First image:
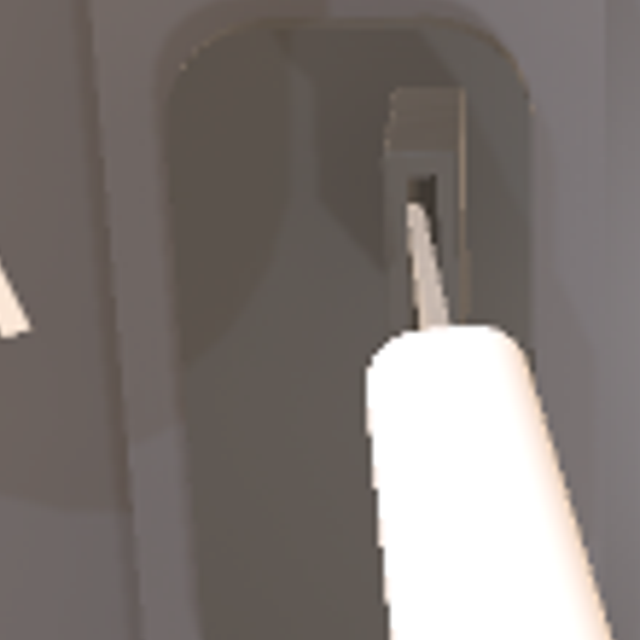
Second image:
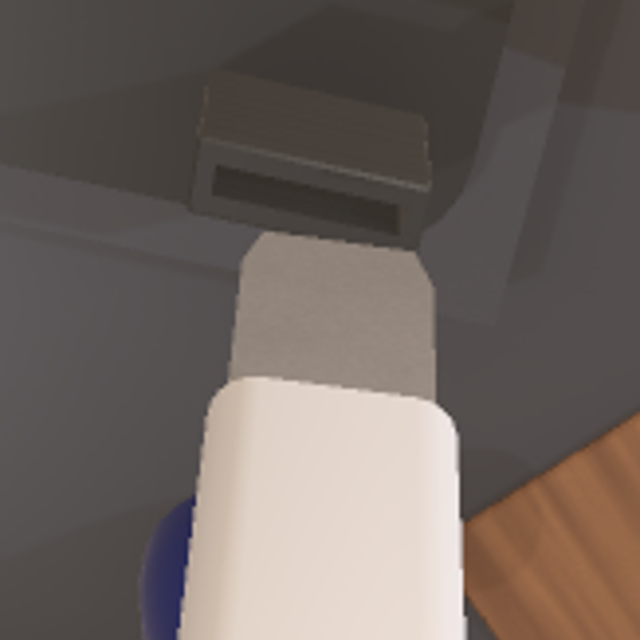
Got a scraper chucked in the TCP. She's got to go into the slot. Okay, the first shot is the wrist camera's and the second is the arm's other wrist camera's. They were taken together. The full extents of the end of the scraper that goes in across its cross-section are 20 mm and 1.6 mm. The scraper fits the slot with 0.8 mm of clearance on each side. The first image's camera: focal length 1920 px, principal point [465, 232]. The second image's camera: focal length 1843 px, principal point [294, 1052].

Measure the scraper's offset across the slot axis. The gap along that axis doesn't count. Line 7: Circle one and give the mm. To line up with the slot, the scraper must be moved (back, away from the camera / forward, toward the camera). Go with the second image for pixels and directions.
Forward, toward the camera, 0.8 mm
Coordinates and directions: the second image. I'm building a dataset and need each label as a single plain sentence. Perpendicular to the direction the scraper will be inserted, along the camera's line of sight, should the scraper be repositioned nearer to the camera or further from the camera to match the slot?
It should be repositioned nearer to the camera.
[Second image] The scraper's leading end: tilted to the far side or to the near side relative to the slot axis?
near side
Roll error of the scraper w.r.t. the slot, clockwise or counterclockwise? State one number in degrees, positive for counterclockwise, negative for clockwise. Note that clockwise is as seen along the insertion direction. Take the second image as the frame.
4
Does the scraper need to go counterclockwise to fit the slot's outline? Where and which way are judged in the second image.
No
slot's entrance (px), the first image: [423, 272]
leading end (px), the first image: [420, 280]
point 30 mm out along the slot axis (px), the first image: [412, 389]
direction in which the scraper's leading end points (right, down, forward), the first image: [-0.09, -0.33, 0.94]
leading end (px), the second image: [338, 245]
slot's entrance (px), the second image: [308, 201]
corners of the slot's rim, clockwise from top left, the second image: [215, 164], [406, 207], [399, 236], [210, 194]
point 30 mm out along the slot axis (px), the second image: [304, 303]
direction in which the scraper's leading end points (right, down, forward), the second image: [0.04, -0.75, 0.66]
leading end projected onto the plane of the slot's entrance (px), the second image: [338, 209]
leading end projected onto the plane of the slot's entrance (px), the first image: [424, 242]
